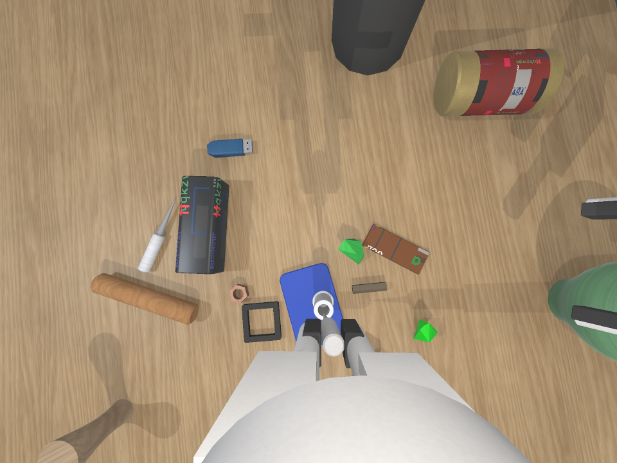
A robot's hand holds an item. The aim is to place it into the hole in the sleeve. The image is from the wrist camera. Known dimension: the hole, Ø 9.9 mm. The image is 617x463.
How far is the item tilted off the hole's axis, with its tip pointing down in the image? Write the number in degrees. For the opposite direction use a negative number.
+1

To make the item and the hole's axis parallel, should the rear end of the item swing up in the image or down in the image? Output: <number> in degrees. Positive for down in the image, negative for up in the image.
+1

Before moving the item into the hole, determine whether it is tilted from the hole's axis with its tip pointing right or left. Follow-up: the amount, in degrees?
3 degrees left

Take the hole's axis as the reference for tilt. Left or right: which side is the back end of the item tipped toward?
Right
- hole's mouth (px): (323, 310)
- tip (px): (324, 314)
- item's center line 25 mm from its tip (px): (326, 321)
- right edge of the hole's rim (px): (329, 310)
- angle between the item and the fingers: 3 degrees
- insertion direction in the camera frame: [0.04, 0.08, 1.00]
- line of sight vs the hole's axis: 12 degrees
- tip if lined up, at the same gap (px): (323, 313)
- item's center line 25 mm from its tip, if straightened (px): (324, 322)
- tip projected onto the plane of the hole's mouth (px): (323, 310)
